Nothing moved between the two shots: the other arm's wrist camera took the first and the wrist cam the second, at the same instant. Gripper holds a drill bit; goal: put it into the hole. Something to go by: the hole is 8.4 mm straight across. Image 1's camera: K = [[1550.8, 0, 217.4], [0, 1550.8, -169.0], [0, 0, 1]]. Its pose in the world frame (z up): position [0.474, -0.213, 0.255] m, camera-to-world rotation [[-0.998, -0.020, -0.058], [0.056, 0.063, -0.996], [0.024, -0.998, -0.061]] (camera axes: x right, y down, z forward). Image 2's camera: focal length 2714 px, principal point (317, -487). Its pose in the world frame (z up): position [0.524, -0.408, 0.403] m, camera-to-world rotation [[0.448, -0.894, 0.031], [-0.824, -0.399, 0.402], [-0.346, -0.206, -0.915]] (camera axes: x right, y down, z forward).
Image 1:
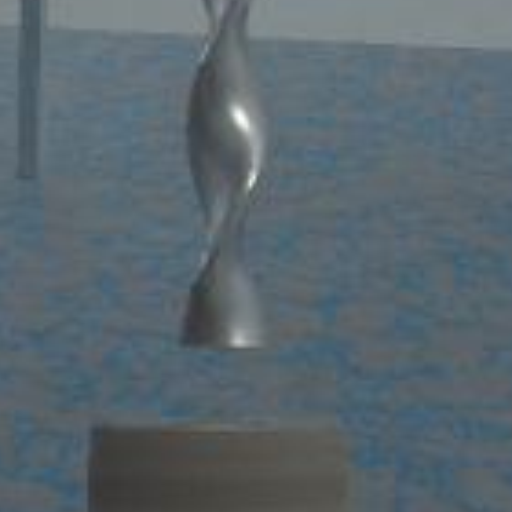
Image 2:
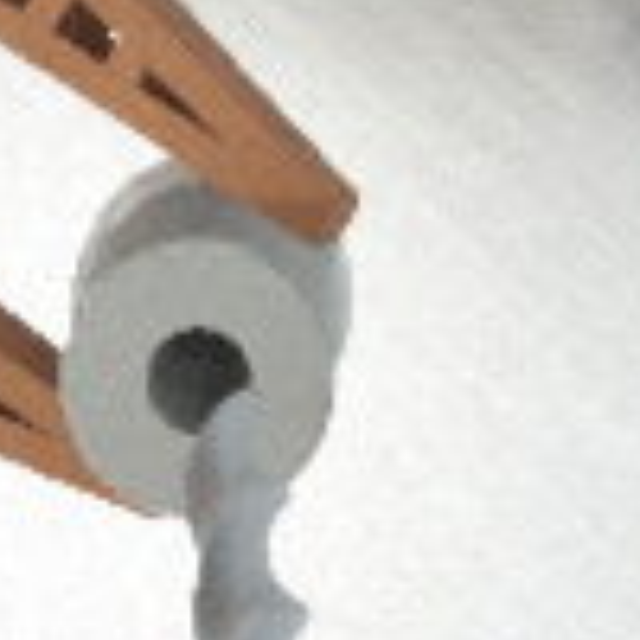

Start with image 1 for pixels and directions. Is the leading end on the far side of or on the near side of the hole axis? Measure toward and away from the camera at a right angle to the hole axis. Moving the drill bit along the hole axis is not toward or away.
Far side
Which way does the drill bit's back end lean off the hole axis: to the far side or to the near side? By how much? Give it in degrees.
Far side, 6°
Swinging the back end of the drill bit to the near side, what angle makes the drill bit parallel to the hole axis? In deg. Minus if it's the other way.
6
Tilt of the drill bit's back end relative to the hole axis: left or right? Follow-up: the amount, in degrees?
Right, 1°
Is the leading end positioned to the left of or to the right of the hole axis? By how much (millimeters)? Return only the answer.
Right, 0.5 mm
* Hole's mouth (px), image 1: (217, 420)
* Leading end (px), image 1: (224, 348)
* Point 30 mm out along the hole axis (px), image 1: (217, 70)
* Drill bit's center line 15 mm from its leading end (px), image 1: (226, 178)
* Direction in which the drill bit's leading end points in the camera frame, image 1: [-0.02, 0.91, -0.42]
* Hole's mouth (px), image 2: (198, 381)
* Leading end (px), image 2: (230, 432)
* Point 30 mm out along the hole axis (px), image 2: (178, 507)
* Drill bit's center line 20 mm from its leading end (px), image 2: (242, 538)
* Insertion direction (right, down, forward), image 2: [0.00, 0.04, 1.00]
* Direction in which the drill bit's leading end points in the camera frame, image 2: [-0.07, -0.03, 1.00]
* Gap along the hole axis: 5.9 mm
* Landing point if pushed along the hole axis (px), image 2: (233, 409)
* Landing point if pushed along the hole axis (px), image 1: (224, 419)
